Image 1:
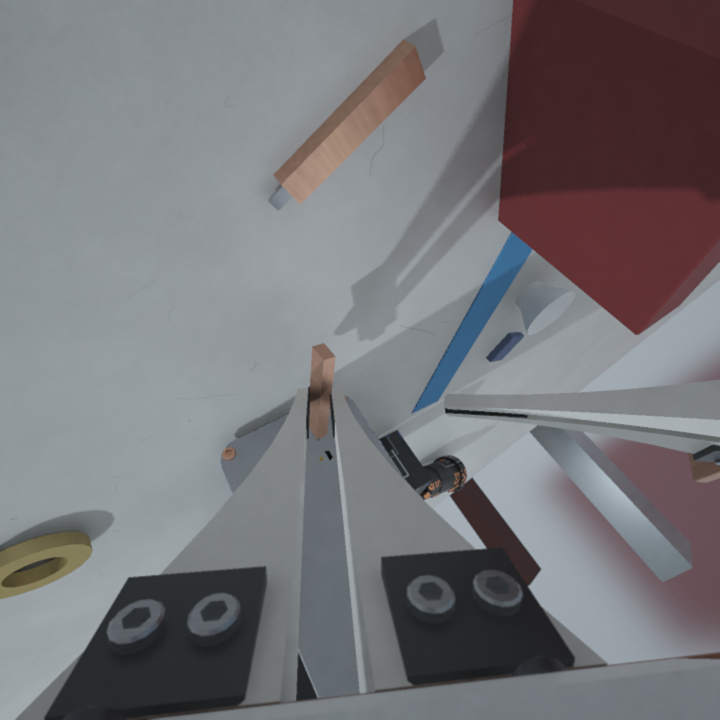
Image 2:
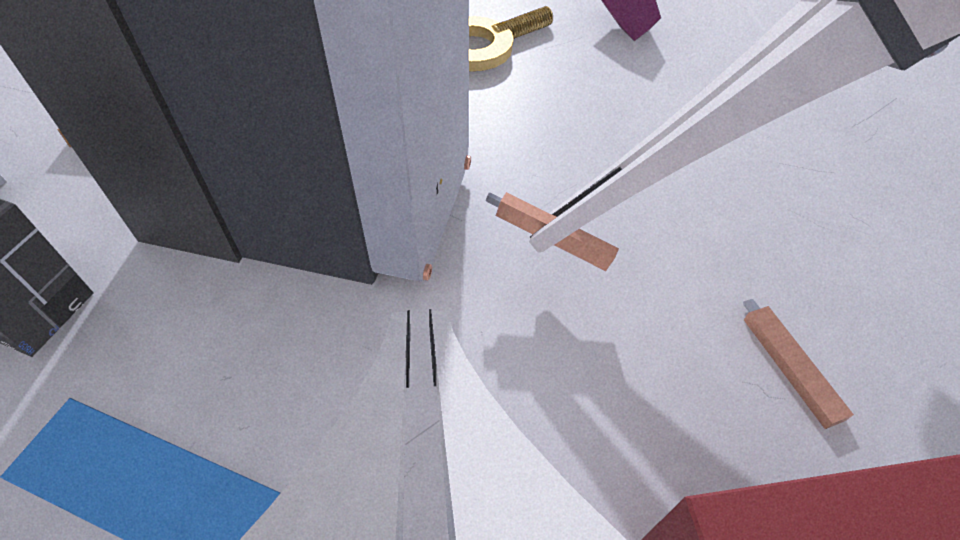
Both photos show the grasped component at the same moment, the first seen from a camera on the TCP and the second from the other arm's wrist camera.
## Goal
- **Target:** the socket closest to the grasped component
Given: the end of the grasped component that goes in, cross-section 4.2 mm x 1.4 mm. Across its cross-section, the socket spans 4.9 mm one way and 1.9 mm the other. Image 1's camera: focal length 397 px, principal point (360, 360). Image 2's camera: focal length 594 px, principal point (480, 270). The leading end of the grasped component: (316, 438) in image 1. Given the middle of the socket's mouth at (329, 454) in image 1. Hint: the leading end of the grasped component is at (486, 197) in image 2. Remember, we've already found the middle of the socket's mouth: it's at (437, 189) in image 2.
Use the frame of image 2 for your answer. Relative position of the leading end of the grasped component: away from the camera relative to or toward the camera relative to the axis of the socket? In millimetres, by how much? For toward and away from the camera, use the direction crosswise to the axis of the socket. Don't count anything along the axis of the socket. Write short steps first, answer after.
Image 2: tip at (486, 197), socket at (437, 189)
Image 1: tip at (316, 438), socket at (329, 454)
Let g be the gap along the axis, d the offset away from image 2's camera, and s the offset downward in image 2
s ≈ -0.6 mm
In image 2 it looks 16.9 mm out along the axis: 0.98 g + 0.22 d = 16.9
In image 1 it looks -5.2 mm across the axis (right is positive): -0.95 d + 0.32 s = -5.2
Solving: g = 16.1 mm, d = 5.3 mm
=> 5.3 mm away
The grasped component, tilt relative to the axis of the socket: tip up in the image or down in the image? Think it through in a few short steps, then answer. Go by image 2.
Tip at (486, 197)
30 mm back along its center line: (566, 237)
If it were straight, that would be at (575, 213)
The difference has a component of 24.7 px down in the image
At about 3.02 px/mm, that's 24.7 / 3.02 = 8.2 mm
Its tail end leans asin(8.2 / 30) = 16° that way, so its tip points up in the image
=> Up
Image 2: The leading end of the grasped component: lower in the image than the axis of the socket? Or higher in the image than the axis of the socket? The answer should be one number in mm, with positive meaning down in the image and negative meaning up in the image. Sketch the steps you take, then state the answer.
Tip at (486, 197), socket at (437, 189)
Gap along the axis ≈ 16.1 mm
Pushed straight in, it lands at (440, 188)
Its miss has a component of 1.7 px up in the image
Scale that way ≈ 2.99 px/mm
Offset = 1.7 / 2.99 = 0.6 mm
=> -0.6
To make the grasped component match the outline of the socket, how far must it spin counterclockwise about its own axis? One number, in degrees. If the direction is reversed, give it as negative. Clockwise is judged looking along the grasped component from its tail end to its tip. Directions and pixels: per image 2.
0
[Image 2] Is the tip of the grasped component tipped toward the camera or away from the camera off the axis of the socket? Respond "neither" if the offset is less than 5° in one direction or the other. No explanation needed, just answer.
neither
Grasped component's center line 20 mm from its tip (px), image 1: (319, 405)
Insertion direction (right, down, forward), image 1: [-0.06, 0.56, 0.82]
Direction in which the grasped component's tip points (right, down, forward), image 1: [-0.12, 0.76, 0.64]
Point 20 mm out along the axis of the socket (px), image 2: (495, 200)
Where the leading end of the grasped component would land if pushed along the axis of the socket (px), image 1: (317, 452)
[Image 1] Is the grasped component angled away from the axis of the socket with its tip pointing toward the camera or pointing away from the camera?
Toward
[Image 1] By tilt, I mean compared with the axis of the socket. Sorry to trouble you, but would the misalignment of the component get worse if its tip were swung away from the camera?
No
